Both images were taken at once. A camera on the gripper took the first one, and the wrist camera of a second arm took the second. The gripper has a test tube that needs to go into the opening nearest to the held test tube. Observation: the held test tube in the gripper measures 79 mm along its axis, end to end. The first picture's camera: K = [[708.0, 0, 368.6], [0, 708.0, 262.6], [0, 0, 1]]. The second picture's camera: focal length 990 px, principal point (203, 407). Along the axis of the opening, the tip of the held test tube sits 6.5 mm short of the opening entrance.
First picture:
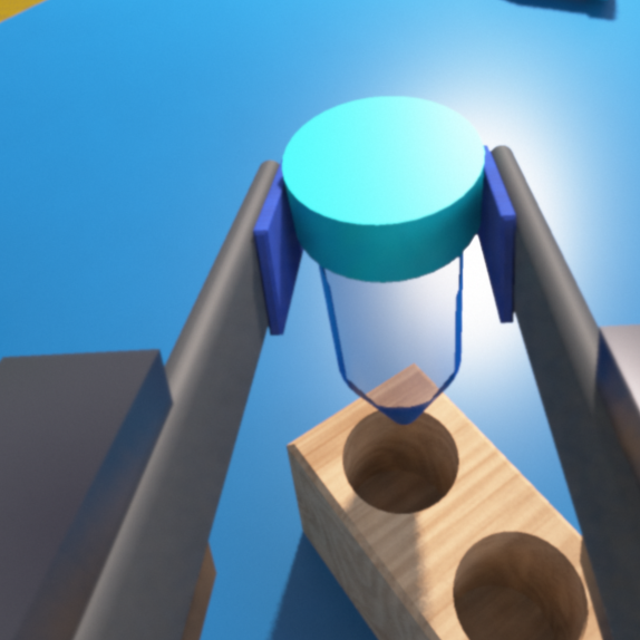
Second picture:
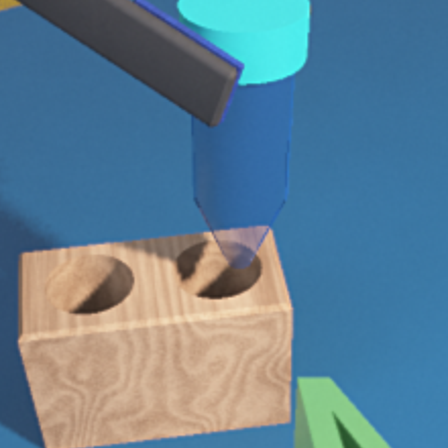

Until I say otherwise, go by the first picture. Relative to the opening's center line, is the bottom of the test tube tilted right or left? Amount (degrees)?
Right, 4°
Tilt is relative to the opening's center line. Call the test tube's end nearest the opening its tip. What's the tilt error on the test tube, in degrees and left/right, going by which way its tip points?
4° right
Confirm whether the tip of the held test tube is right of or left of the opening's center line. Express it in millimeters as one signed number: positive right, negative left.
0.3
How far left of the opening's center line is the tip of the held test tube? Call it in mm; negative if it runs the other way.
-0.3
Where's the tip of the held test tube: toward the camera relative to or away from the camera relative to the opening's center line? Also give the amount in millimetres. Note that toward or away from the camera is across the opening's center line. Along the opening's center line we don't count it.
Away, 8.5 mm
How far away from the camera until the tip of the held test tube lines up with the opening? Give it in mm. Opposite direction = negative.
-8.5
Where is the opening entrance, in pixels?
(400, 457)
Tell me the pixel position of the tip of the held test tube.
(404, 412)
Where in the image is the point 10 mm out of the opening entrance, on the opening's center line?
(401, 436)
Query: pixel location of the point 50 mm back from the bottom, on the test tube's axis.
(392, 274)
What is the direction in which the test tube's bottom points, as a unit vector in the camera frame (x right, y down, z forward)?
[0.08, 0.68, 0.73]
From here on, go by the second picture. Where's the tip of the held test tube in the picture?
(238, 262)
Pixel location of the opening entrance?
(217, 268)
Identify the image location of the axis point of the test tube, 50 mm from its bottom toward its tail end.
(241, 111)
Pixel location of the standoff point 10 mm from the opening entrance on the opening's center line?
(215, 243)
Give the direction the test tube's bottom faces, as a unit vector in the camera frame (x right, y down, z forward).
[0.01, 0.71, 0.71]
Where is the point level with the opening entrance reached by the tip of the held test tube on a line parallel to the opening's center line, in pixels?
(239, 278)
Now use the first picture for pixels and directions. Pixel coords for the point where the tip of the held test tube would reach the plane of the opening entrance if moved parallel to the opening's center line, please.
(403, 426)
